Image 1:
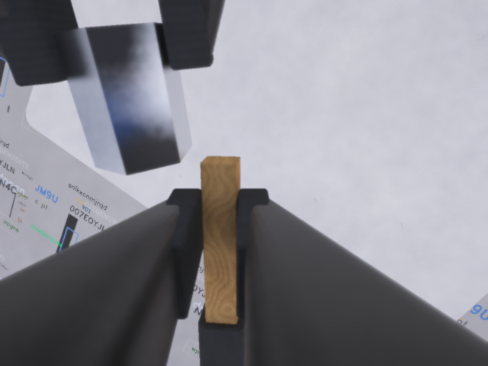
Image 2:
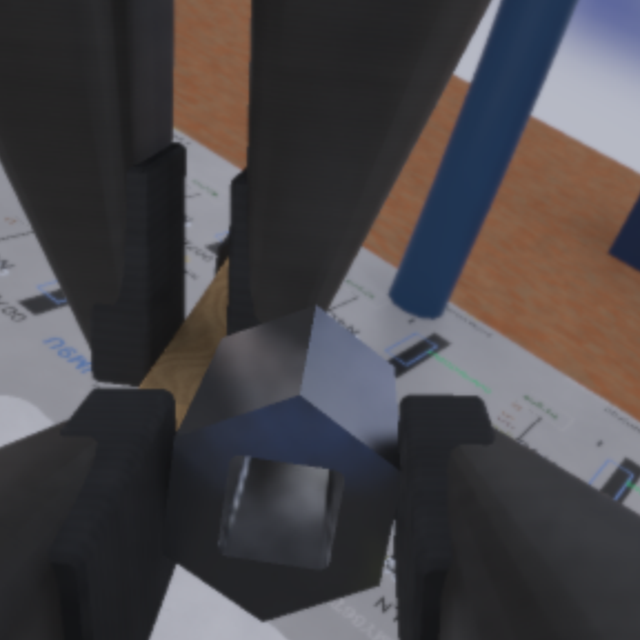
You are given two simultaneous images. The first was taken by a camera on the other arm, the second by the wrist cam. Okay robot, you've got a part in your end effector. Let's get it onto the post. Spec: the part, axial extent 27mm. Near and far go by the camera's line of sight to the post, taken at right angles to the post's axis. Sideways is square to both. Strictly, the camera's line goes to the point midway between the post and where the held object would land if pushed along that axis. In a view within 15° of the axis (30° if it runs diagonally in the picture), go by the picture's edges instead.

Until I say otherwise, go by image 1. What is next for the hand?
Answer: Swing the part's rear end 7.1° right and 7.2° to the far side, pivoting on its leading end. Move the part 18.2 mm right and 6.0 mm to the far side. Then guide it straight on.
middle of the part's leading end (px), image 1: x=146, y=156
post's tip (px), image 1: x=221, y=159
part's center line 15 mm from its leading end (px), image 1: x=131, y=91
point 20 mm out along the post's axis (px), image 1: x=219, y=80
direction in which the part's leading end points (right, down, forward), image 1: [0.09, 0.90, 0.42]
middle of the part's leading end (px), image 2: x=301, y=397
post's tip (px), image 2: x=167, y=434
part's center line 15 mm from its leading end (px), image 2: x=291, y=453
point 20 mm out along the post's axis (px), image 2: x=108, y=536
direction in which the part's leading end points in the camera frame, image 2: [0.00, -0.34, 0.94]
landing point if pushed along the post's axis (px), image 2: x=305, y=386
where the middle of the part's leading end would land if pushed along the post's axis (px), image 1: x=147, y=167
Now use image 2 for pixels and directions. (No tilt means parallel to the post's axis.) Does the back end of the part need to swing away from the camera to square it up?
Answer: Yes
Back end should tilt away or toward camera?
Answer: away
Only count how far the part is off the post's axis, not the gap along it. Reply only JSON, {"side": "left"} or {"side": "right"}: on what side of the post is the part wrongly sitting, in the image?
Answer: {"side": "right"}
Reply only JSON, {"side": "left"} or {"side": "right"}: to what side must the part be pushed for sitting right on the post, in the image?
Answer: {"side": "left"}
